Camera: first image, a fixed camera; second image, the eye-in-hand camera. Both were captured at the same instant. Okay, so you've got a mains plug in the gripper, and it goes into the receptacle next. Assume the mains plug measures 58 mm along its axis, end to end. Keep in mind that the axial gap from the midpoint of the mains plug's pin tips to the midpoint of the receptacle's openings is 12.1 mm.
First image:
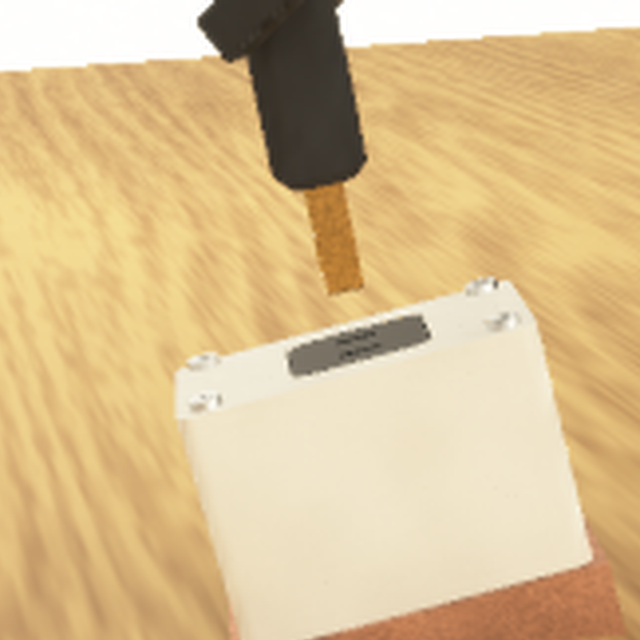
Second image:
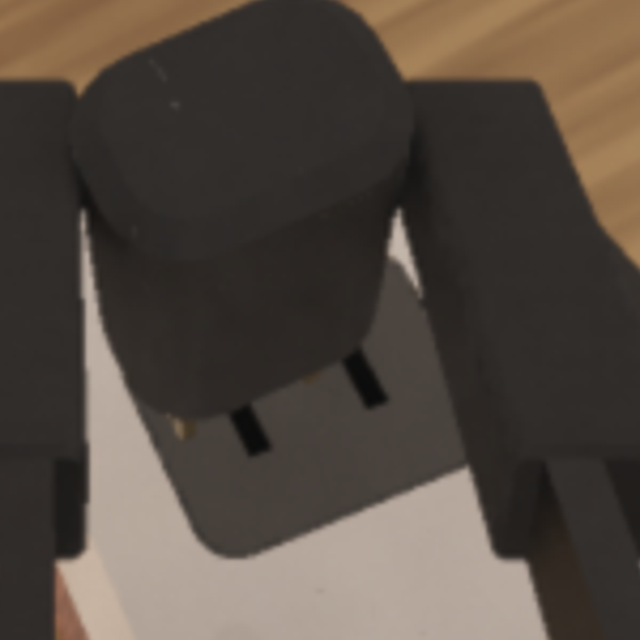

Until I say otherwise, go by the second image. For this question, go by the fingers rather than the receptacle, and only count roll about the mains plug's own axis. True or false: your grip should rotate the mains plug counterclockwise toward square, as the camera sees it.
False
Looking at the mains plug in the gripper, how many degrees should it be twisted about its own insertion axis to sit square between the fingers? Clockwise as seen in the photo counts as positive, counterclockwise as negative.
24°
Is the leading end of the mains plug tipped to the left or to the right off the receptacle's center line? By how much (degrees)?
2 degrees right
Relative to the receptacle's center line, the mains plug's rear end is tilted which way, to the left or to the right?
Left
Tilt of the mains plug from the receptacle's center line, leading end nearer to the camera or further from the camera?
Further
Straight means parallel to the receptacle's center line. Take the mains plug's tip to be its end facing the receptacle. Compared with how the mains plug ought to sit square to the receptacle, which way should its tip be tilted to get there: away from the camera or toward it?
Toward it
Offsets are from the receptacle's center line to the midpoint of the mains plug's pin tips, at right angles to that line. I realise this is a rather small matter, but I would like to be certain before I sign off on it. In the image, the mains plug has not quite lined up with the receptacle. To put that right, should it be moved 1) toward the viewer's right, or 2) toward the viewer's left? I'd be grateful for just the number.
1
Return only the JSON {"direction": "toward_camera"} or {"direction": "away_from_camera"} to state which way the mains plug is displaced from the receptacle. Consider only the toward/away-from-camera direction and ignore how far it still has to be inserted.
{"direction": "toward_camera"}
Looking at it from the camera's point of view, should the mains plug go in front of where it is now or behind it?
behind
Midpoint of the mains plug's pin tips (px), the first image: (343, 283)
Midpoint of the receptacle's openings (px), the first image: (357, 344)
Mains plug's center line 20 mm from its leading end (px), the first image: (318, 165)
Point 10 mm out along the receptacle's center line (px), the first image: (342, 288)
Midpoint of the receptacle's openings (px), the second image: (303, 397)
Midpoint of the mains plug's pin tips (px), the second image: (235, 381)
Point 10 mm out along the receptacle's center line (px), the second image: (312, 357)
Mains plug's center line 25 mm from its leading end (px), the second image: (237, 285)
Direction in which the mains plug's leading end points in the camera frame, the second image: [0.08, 0.43, 0.90]
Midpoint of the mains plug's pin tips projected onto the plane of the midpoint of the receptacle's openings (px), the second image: (229, 429)
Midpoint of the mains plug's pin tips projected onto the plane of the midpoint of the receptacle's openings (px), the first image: (361, 352)
